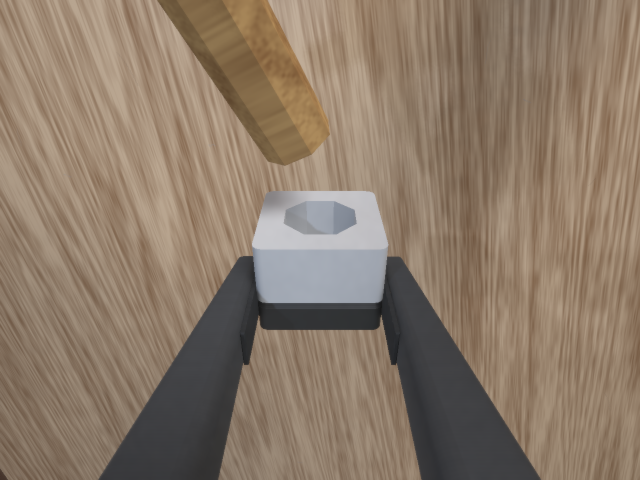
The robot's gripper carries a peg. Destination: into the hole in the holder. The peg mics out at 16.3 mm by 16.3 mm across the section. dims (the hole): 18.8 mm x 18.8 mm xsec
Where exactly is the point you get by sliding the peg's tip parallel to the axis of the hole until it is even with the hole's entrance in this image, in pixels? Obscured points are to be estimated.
(300, 215)
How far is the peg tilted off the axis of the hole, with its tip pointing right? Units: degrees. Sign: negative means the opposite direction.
26
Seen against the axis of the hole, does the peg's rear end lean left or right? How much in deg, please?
26° left
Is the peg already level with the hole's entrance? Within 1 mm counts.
no
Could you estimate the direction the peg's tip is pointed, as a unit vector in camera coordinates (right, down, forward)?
[0.42, 0.63, 0.65]
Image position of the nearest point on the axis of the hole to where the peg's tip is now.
(320, 141)
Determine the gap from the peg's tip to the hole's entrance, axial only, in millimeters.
20
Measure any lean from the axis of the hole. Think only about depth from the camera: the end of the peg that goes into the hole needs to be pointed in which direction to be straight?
Toward the camera
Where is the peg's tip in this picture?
(298, 140)
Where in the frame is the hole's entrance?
(320, 216)
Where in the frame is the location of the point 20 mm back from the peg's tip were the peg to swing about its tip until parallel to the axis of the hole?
(295, 49)
